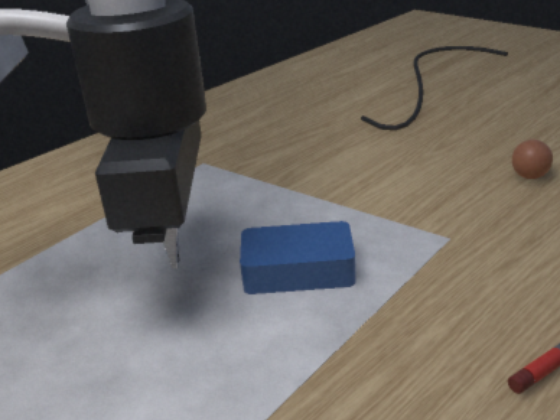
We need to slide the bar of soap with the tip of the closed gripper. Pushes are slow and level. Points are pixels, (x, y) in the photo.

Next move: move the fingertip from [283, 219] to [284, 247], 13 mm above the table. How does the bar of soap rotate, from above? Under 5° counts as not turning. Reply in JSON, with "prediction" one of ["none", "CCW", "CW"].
{"prediction": "CCW"}
